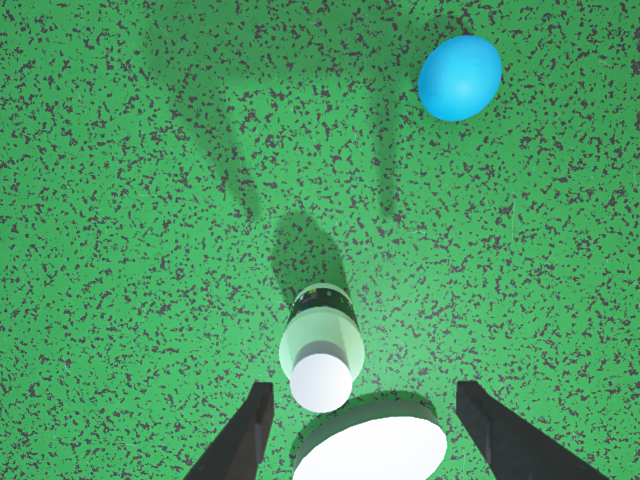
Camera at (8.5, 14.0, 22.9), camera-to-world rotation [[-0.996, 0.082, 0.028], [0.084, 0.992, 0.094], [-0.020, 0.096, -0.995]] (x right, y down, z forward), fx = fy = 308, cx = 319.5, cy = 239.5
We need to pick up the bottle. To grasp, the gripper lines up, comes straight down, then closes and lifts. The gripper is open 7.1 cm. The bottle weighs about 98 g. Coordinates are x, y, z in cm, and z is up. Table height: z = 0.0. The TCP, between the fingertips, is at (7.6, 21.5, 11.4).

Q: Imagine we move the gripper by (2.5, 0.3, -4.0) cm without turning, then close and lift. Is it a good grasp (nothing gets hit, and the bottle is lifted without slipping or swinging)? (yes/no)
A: yes

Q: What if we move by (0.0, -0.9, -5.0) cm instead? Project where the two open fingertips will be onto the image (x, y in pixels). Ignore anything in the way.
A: (287, 329) and (416, 327)

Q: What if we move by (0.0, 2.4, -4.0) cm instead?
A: (291, 394) and (425, 393)

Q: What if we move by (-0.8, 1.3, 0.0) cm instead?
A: (297, 428) and (477, 427)

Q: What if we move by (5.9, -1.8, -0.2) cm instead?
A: (124, 362) and (300, 360)

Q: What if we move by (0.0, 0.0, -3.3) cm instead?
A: (285, 358) and (427, 356)

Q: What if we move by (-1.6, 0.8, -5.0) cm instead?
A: (319, 356) and (448, 355)

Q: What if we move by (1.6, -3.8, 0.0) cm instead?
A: (223, 308) and (409, 305)

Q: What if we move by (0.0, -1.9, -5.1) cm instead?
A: (286, 310) and (415, 308)
